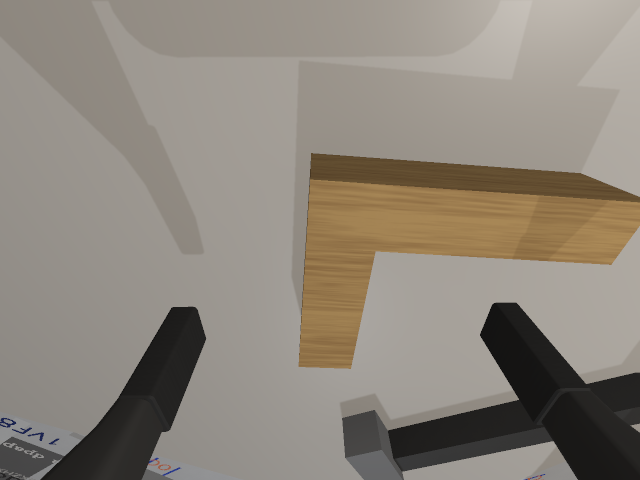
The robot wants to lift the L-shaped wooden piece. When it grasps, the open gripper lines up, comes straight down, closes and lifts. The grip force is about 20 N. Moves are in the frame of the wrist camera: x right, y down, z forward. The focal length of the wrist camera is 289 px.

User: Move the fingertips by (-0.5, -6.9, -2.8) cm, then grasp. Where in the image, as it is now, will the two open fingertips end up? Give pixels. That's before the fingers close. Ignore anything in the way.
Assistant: (142, 95) and (524, 94)

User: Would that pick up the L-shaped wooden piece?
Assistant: No

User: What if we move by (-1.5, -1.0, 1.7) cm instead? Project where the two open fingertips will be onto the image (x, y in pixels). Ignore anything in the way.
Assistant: (182, 289) and (427, 286)

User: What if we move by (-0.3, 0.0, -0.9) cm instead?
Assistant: (181, 331) and (490, 327)

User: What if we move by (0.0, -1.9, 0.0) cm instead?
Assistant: (202, 270) and (484, 267)
